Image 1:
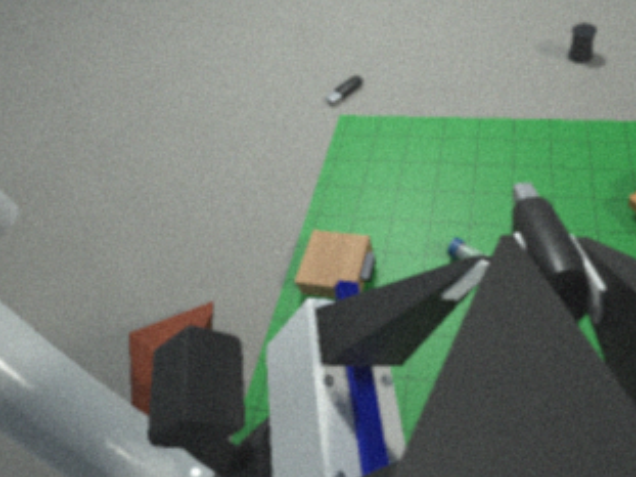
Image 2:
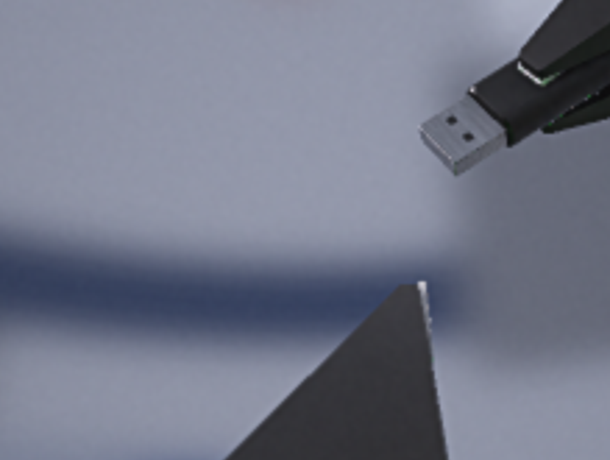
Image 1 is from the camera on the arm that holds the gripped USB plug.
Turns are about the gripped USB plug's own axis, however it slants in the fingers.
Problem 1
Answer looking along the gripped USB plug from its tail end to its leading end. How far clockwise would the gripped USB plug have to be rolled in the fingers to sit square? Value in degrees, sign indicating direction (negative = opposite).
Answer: 6
